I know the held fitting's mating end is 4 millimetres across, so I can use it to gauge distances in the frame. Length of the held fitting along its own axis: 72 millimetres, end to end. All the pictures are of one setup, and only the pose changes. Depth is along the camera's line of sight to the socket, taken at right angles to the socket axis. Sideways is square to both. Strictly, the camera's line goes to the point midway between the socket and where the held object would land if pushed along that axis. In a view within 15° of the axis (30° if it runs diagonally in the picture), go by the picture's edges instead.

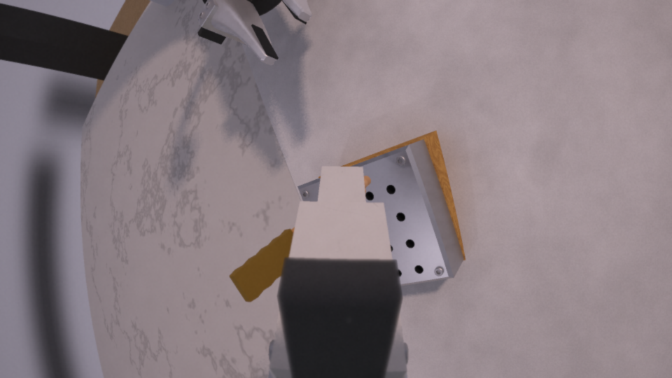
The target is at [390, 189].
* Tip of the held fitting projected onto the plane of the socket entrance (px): [388, 169]

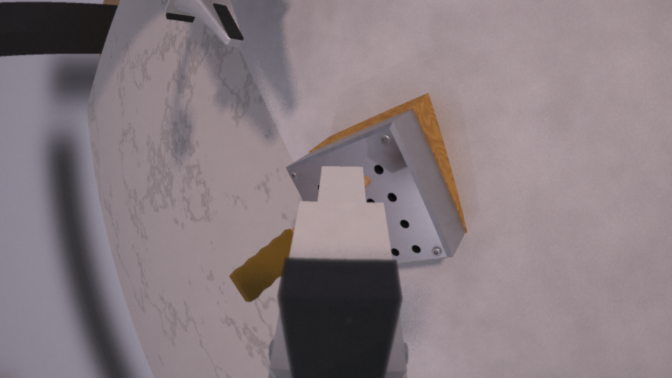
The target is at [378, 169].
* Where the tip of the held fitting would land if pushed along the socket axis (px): [378, 169]

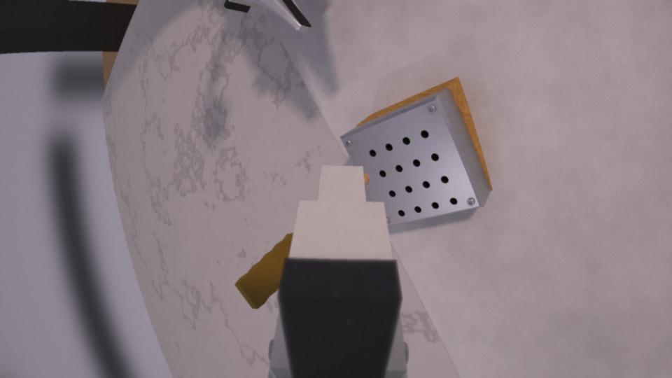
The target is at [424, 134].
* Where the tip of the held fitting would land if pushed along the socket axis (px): [417, 133]

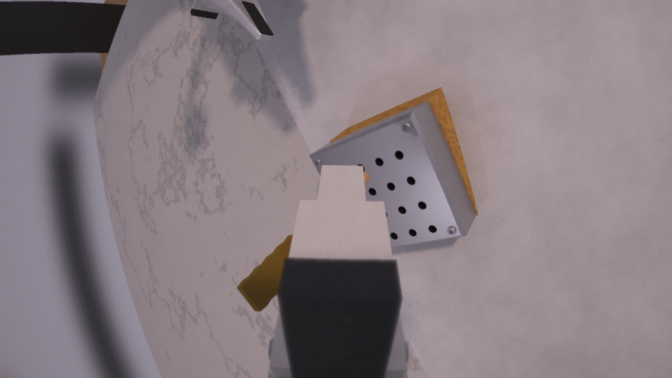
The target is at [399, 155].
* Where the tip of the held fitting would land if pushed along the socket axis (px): [396, 150]

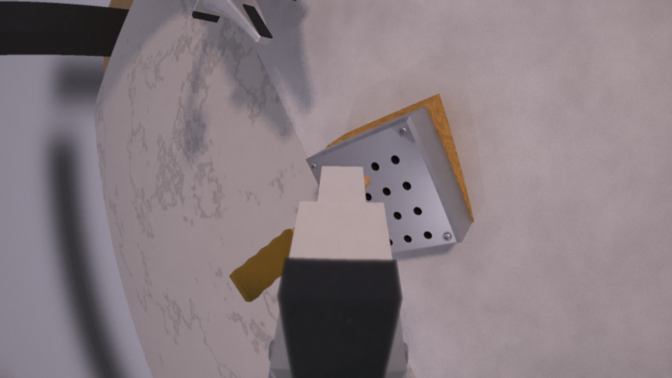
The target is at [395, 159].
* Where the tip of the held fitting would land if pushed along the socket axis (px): [395, 157]

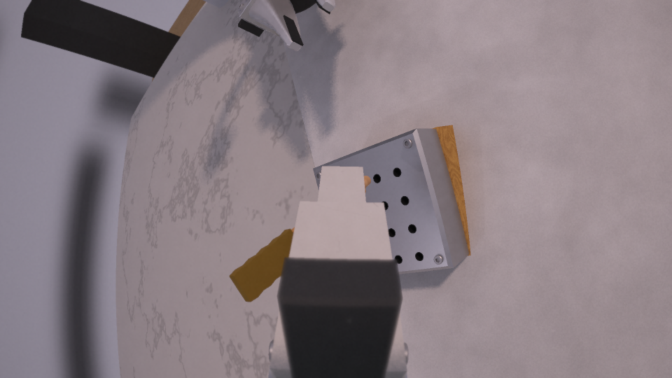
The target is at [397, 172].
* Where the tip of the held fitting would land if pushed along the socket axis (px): [400, 173]

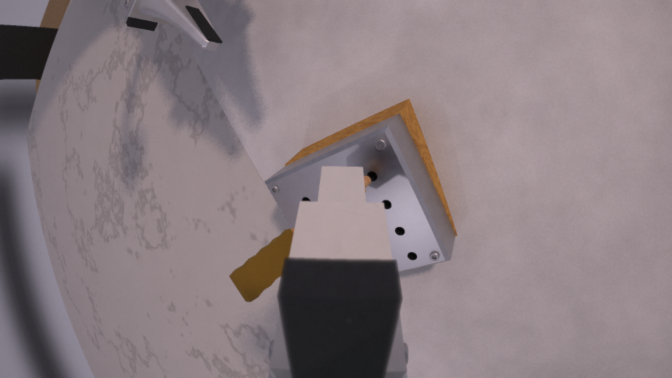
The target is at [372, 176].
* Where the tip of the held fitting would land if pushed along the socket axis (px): [369, 176]

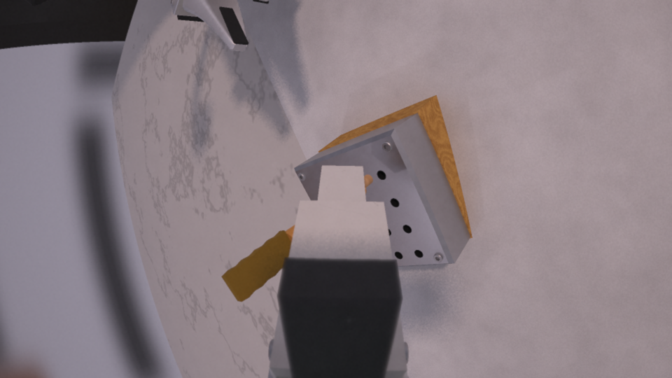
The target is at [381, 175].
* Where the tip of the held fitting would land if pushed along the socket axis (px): [382, 167]
